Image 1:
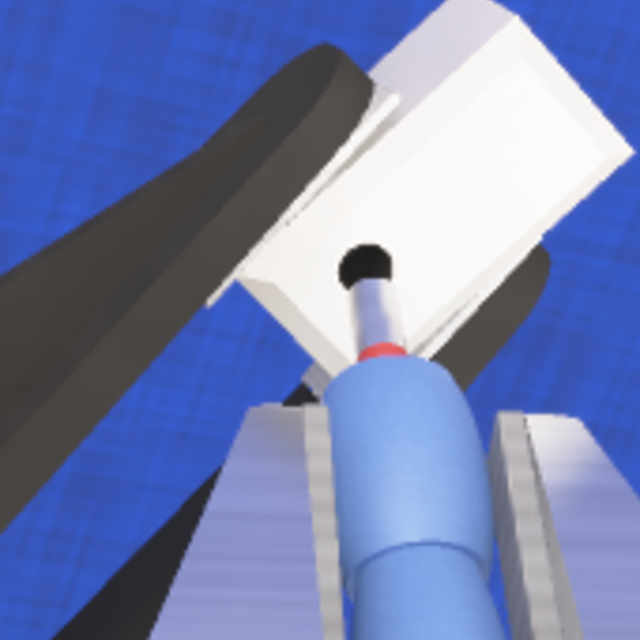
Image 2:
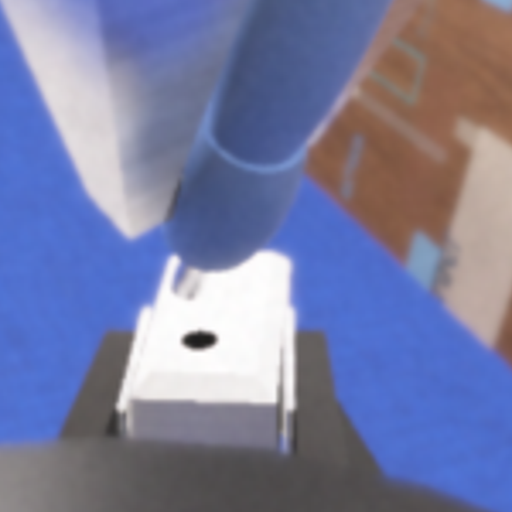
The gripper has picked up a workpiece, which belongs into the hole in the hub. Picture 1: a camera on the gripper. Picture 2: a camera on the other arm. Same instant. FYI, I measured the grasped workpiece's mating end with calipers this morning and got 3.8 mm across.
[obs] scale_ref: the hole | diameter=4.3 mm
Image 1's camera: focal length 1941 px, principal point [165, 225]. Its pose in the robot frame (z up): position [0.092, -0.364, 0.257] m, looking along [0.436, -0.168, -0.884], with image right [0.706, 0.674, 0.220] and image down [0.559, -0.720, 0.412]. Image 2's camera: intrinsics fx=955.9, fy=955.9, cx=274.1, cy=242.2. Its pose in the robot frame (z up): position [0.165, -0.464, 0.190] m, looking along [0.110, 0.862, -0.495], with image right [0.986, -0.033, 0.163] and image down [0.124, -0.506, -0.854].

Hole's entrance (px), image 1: [366, 270]
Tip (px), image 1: [372, 293]
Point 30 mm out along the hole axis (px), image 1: [474, 417]
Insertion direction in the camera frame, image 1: [-0.13, -0.28, 0.95]
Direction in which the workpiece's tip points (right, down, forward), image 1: [-0.05, -0.73, 0.68]
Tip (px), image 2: [185, 286]
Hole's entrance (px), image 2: [199, 339]
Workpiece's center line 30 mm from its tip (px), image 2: [273, 84]
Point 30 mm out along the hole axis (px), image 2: [185, 68]
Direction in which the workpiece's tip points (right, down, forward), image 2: [-0.30, 0.57, 0.76]
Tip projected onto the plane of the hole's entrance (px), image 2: [189, 342]
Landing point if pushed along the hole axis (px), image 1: [351, 265]
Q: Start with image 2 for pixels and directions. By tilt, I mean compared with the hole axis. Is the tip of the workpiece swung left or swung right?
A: It's swung left.
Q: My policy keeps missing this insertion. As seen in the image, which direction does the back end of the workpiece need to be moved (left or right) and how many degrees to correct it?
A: Left, 15 degrees
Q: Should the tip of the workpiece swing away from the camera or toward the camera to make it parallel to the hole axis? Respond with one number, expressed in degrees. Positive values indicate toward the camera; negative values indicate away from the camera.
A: 27
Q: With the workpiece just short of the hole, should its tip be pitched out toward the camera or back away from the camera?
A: Out toward the camera
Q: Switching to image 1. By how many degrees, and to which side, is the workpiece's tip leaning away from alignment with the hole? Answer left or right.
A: 4 degrees, right
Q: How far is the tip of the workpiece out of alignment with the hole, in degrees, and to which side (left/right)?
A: 4 degrees, right
